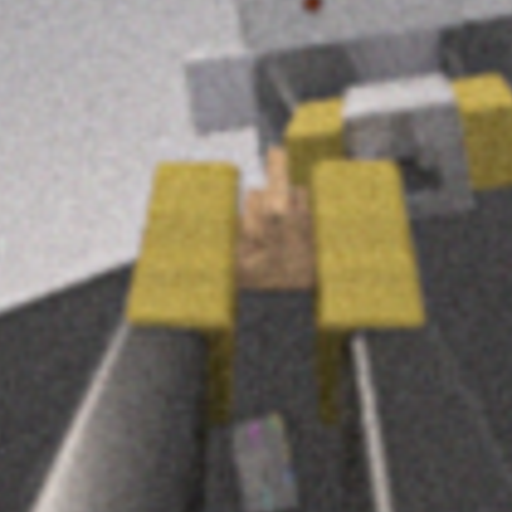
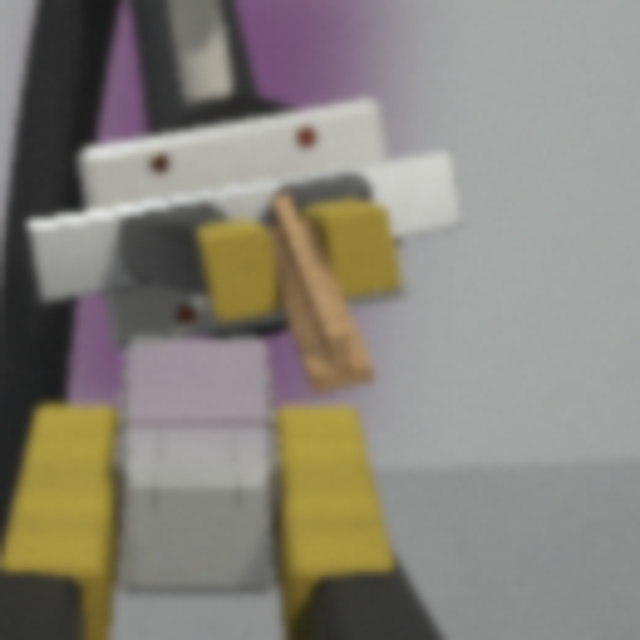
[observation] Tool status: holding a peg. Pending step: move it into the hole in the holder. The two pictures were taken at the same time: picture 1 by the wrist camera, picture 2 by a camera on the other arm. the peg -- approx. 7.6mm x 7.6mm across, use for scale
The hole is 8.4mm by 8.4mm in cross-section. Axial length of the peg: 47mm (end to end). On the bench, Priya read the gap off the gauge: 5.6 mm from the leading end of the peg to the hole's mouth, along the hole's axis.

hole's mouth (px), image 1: (407, 165)
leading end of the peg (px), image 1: (276, 178)
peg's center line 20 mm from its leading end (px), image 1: (276, 203)
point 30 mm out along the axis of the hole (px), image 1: (413, 216)
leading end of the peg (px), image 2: (340, 361)
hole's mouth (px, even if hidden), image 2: (196, 398)
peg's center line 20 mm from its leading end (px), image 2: (312, 292)
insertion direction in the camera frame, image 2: [0.00, 0.21, -0.98]
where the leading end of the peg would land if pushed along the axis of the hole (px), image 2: (345, 382)
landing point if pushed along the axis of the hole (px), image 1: (279, 169)
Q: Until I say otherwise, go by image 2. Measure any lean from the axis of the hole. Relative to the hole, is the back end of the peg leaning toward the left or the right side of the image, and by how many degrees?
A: Toward the left side, 5 degrees
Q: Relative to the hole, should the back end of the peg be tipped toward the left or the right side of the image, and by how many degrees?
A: Toward the right side, 5 degrees
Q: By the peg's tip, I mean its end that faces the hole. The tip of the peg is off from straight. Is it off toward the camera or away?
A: away
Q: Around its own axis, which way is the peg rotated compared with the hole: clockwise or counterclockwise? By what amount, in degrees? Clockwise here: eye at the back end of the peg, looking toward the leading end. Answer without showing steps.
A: 9 deg clockwise
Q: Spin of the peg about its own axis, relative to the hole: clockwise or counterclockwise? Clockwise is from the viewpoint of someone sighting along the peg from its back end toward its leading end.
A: clockwise
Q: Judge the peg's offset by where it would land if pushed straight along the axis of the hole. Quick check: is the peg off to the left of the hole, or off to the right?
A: It's off to the right.
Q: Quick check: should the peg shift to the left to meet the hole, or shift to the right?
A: It should shift to the left.
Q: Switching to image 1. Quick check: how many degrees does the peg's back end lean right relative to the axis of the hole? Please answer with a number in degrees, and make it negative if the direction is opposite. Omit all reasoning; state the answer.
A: 4
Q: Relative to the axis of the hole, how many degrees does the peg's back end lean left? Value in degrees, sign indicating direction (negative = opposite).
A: -4
